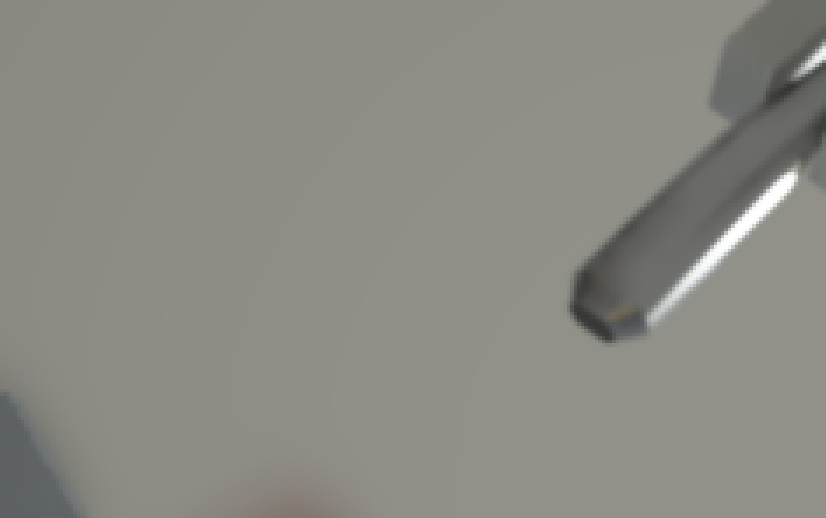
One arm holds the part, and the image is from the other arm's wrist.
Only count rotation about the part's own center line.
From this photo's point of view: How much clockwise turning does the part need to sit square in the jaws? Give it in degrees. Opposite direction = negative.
6.5
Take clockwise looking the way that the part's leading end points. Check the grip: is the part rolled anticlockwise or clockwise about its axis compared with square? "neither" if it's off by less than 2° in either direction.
clockwise
